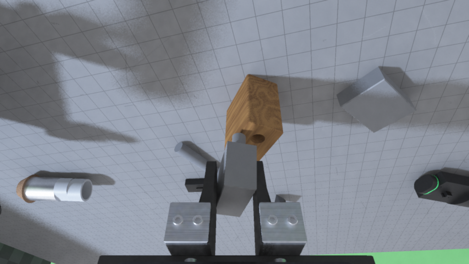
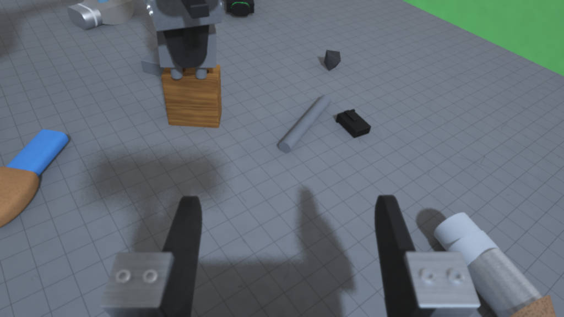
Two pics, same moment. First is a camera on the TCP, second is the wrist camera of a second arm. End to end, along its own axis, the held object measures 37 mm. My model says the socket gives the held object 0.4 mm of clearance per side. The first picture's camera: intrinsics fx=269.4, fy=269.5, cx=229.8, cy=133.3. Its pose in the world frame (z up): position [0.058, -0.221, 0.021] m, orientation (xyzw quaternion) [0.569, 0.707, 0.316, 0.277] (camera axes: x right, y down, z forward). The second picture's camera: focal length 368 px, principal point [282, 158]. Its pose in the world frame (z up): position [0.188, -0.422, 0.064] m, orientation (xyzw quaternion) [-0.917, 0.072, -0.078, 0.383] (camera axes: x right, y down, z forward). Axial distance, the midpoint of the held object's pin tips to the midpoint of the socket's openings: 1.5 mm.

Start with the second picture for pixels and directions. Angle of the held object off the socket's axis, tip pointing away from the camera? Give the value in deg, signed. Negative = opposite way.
1
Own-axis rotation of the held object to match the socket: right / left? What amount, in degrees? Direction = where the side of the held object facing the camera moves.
Left, 11°
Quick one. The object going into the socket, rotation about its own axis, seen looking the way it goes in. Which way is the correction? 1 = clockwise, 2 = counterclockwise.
1
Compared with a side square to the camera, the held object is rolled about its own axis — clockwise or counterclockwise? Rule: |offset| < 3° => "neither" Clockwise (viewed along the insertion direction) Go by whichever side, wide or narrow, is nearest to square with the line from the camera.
neither
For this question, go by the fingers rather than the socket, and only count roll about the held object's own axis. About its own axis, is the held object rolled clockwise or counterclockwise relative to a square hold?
Clockwise
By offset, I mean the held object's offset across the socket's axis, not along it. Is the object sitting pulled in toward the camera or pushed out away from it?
Pulled in toward the camera, 10.0 mm.
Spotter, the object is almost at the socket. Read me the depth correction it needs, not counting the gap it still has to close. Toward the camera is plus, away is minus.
-10.0 mm
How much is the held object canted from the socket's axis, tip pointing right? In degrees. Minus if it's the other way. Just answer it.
-2
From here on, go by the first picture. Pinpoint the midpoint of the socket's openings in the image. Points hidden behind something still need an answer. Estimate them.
[251, 146]
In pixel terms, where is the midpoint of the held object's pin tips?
[236, 144]
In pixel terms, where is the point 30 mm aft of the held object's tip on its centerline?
[233, 190]
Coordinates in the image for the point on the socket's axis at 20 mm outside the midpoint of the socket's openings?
[252, 175]
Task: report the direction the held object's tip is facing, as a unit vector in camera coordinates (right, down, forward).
[0.06, -0.79, 0.62]
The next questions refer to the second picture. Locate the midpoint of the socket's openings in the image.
[191, 70]
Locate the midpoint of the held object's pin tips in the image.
[189, 76]
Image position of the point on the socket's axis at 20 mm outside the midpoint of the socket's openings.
[189, 44]
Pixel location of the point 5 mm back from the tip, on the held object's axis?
[188, 70]
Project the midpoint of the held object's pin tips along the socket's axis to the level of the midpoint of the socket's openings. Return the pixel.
[189, 78]
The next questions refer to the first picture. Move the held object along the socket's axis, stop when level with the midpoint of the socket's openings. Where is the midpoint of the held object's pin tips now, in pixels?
[236, 142]
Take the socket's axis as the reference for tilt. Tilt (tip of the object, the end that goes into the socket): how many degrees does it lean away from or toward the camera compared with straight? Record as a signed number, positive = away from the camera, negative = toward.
-2°
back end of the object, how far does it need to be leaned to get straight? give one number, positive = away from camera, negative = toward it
-2°
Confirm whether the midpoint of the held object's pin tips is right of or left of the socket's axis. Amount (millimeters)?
Left, 9.3 mm
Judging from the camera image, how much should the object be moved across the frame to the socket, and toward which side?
9.3 mm toward the right
